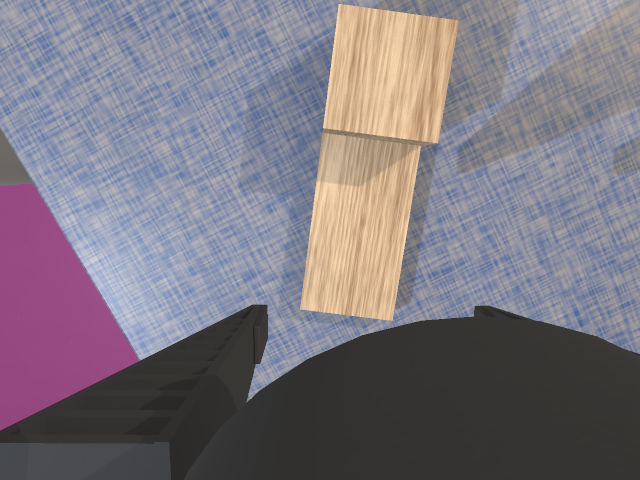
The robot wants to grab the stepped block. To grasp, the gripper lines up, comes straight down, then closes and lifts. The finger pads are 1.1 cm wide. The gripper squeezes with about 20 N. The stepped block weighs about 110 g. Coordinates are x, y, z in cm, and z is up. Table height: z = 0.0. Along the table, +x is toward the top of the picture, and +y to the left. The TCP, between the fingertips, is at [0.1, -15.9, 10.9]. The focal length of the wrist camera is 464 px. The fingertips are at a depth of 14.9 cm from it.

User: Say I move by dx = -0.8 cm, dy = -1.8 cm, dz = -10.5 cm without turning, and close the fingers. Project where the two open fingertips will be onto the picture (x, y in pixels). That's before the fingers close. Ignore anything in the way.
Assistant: [323, 270] and [443, 270]

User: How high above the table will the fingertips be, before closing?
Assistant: 0.4 cm

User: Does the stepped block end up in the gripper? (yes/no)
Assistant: no
